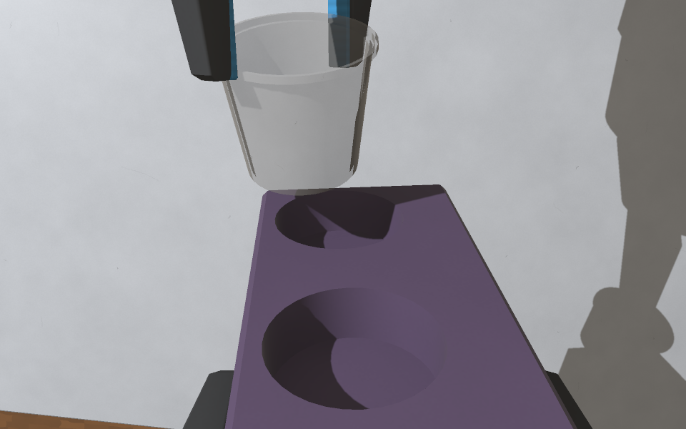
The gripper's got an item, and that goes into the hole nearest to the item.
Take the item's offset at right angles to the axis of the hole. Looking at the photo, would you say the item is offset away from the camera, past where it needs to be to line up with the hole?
Yes
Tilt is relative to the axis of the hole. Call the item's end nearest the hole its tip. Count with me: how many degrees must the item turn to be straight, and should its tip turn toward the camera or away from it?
12 degrees, toward the camera.
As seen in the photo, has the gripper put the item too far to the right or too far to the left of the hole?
It has put it too far to the left.
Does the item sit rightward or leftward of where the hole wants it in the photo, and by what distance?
Leftward, 10.6 mm
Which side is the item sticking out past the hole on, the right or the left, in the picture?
left
